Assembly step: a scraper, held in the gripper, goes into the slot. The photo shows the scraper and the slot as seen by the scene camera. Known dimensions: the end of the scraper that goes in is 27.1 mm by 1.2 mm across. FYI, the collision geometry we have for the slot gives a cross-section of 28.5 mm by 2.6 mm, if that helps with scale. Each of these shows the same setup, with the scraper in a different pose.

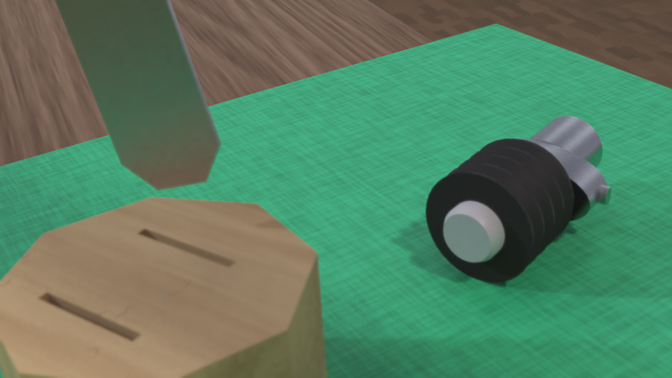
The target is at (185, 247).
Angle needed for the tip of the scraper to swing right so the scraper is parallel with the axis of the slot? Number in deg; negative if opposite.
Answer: -12
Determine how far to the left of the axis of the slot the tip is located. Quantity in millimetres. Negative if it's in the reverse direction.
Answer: -1.4
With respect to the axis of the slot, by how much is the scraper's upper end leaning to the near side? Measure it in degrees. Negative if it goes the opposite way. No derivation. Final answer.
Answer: -12
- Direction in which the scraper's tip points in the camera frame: [0.29, 0.90, 0.32]

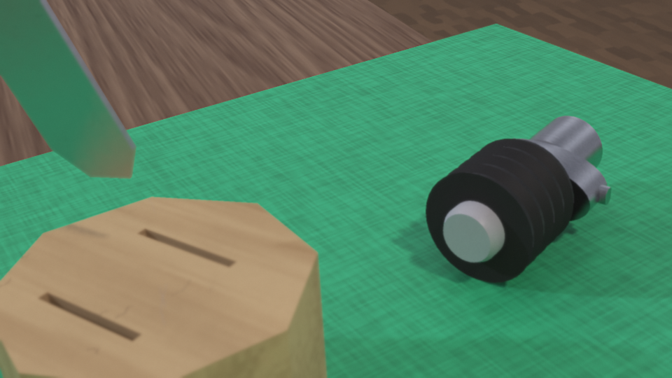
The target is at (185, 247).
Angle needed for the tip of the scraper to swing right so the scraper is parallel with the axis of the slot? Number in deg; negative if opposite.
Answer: -19
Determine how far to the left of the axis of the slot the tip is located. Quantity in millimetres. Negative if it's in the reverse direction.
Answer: +13.5
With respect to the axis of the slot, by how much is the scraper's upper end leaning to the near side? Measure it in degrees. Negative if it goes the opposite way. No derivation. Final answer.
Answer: 0
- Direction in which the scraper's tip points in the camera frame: [0.37, 0.76, 0.54]

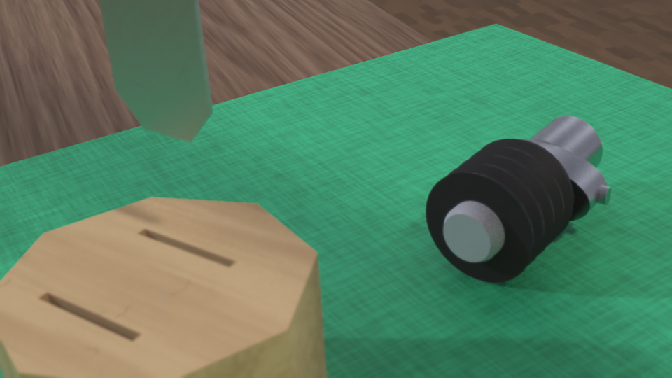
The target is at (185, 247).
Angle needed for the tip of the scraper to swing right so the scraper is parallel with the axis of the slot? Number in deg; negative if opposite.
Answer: 0
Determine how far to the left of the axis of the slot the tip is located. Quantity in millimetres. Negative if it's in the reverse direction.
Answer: 0.0
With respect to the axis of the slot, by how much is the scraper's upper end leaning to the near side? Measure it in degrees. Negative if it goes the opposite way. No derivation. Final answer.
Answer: 0
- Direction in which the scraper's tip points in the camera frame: [0.05, 0.87, 0.49]

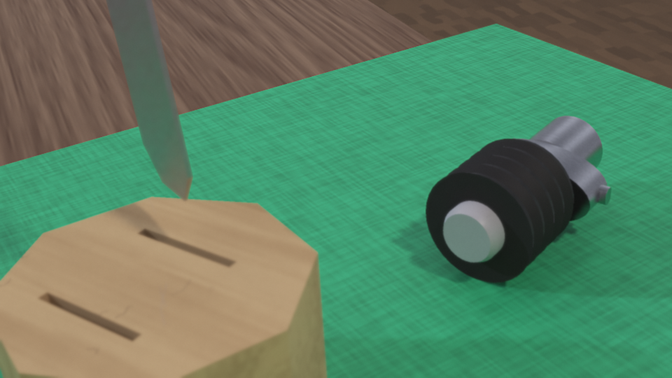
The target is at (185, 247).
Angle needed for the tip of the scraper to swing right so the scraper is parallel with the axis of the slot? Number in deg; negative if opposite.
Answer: -4
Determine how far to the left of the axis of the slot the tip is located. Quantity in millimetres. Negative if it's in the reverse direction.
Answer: +0.5
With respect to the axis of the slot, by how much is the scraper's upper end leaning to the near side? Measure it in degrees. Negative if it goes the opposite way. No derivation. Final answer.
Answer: -4
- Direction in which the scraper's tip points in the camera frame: [0.14, 0.89, 0.44]

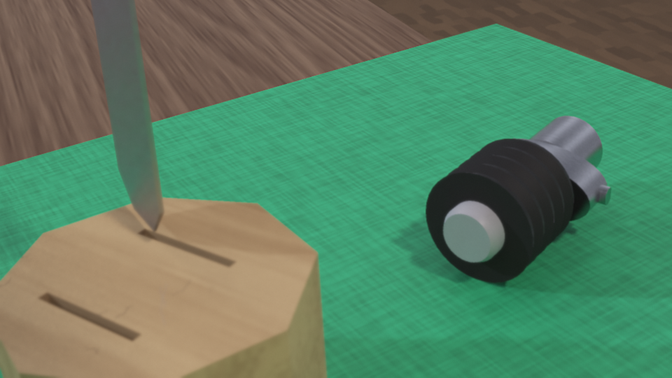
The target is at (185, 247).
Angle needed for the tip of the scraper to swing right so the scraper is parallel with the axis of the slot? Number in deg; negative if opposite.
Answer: +1
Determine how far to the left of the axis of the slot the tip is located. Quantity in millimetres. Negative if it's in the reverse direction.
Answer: +8.2
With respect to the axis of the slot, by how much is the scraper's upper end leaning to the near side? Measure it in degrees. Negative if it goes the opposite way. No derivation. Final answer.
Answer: -1
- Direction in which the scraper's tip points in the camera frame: [0.03, 0.89, 0.46]

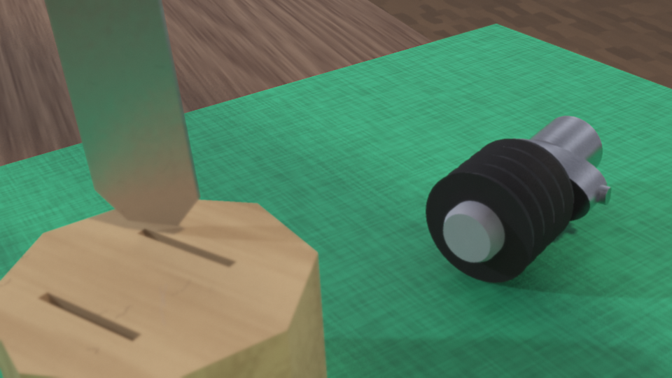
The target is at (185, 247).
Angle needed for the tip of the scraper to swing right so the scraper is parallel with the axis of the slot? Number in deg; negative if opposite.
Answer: -3
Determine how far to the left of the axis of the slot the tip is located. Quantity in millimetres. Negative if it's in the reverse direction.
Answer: +6.3
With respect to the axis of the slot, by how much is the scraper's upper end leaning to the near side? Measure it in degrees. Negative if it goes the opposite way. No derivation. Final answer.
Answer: 0
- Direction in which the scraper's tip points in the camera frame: [0.09, 0.86, 0.50]

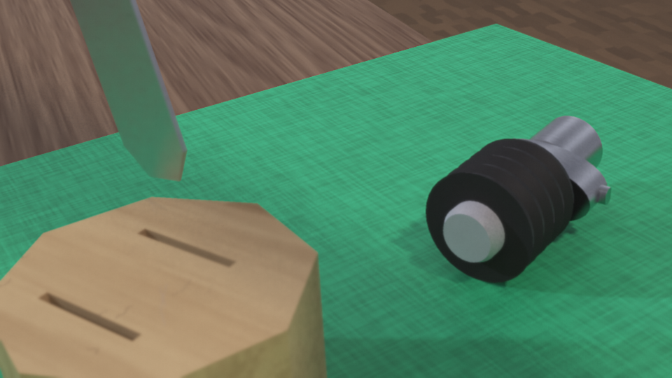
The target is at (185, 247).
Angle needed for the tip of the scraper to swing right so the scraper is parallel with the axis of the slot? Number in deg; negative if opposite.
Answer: -10
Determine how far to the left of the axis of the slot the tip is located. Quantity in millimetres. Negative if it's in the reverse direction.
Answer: +2.2
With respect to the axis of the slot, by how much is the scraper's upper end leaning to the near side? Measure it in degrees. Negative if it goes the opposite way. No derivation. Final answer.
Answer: -11
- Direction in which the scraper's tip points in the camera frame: [0.26, 0.90, 0.34]
